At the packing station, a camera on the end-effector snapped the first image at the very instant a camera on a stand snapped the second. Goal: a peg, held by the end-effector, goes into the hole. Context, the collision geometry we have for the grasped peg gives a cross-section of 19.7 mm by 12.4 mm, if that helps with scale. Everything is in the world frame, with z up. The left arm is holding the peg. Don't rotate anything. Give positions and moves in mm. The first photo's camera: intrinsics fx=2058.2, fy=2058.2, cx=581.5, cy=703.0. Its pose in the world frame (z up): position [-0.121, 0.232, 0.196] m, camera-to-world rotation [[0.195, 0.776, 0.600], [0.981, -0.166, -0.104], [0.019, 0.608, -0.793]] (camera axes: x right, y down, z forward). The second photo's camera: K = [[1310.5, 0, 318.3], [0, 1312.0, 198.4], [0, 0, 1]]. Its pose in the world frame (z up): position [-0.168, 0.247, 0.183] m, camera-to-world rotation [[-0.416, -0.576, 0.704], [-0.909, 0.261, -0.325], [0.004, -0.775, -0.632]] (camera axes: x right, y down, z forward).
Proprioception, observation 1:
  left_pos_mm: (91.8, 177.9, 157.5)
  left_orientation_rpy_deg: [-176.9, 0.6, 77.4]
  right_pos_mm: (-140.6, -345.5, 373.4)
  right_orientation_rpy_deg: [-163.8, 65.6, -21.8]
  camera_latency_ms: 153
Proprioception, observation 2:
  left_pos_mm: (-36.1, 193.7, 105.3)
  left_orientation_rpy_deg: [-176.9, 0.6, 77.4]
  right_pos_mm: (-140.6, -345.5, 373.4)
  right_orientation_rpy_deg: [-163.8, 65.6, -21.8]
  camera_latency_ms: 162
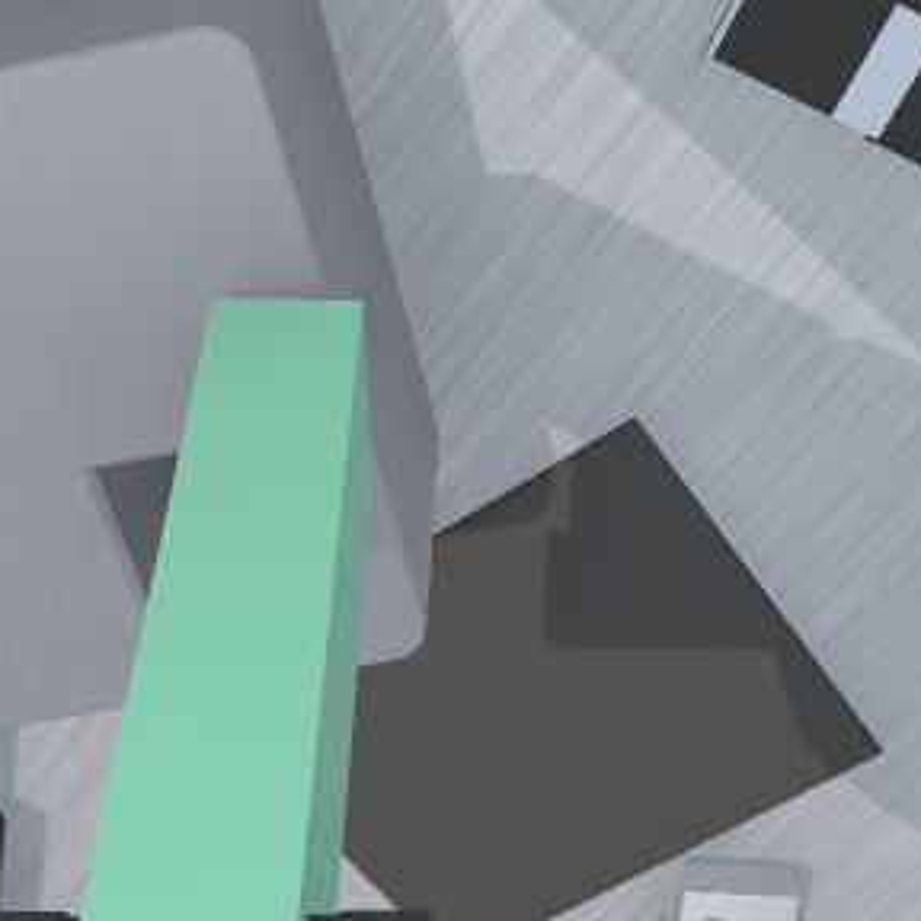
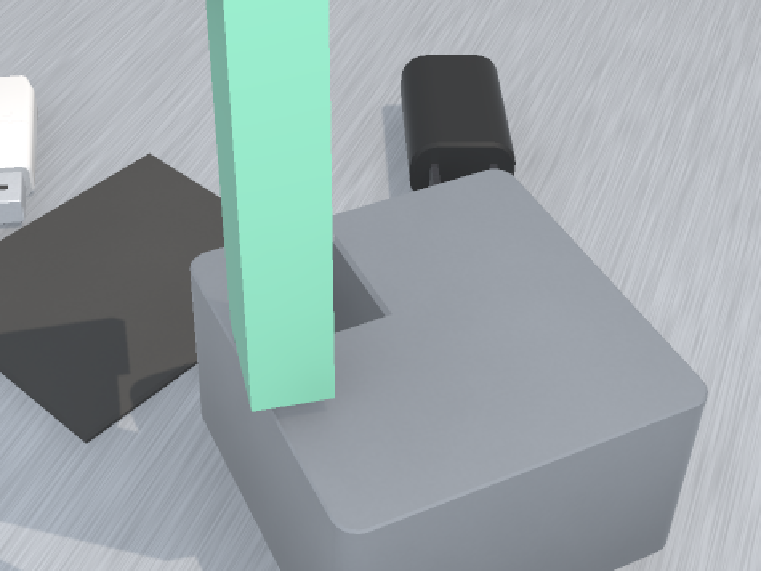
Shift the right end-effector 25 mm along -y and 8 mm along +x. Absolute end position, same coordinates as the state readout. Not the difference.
(-132.6, -370.5, 373.4)

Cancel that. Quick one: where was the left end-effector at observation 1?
(91.8, 177.9, 157.5)
